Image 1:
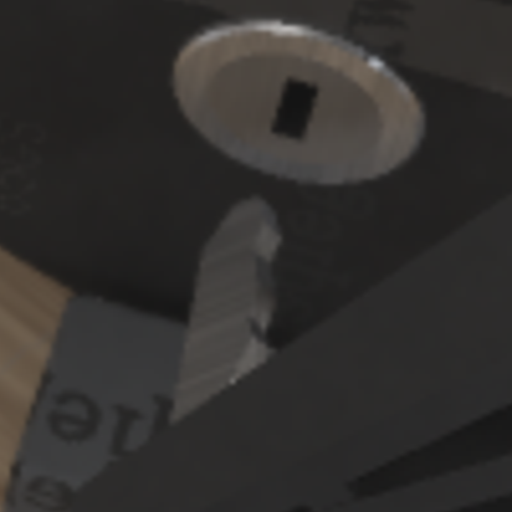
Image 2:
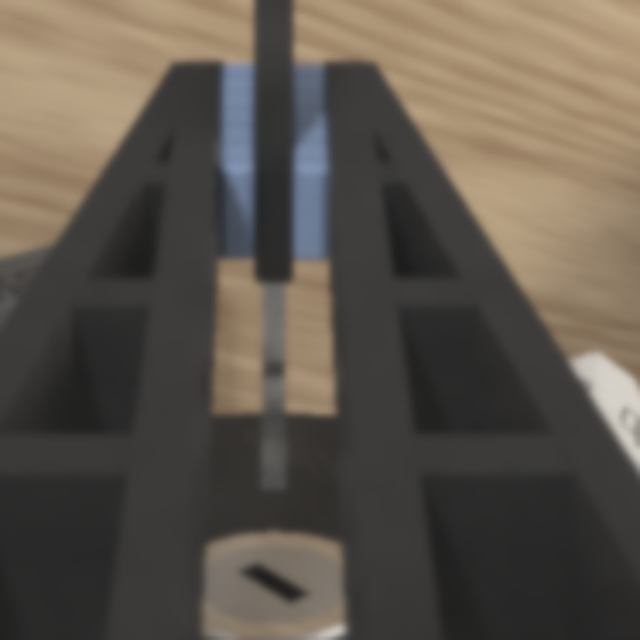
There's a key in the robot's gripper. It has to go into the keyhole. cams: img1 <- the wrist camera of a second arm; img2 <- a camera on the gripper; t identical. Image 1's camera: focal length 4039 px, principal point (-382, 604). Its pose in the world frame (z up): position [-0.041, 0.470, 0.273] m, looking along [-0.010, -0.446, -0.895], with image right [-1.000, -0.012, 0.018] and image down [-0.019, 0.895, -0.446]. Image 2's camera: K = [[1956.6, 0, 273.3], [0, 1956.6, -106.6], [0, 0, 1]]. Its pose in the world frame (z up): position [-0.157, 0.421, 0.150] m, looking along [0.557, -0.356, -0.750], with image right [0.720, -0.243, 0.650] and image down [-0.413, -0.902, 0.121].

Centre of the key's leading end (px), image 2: (273, 482)
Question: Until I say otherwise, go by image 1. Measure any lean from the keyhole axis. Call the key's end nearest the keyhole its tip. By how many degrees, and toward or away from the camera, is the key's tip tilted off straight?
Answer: 7 degrees, away from the camera.
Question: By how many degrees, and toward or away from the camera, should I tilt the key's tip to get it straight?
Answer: 7 degrees, toward the camera.
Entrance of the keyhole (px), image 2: (273, 583)
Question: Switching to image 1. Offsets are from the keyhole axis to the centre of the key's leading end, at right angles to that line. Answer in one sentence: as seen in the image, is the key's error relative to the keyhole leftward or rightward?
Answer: Its error is leftward.
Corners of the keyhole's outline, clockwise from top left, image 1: (287, 76), (319, 86), (302, 141), (270, 131)
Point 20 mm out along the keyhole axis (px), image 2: (271, 353)
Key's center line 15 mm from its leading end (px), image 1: (223, 376)
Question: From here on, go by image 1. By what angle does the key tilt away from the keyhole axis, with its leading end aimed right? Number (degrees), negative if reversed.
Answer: -6
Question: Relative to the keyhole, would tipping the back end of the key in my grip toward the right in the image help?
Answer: No
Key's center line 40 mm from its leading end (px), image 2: (273, 32)
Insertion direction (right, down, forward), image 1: [0.32, -0.84, 0.43]
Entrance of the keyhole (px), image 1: (295, 109)
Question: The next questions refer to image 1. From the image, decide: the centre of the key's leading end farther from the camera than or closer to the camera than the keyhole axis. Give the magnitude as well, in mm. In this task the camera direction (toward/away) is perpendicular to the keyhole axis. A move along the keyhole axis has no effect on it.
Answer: Farther, 0.6 mm
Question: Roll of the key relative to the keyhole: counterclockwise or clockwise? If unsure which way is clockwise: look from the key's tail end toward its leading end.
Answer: Clockwise
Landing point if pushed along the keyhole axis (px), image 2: (274, 577)
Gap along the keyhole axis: 8.4 mm
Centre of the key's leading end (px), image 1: (254, 207)
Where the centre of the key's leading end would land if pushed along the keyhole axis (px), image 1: (285, 111)
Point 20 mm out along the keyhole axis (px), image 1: (220, 342)
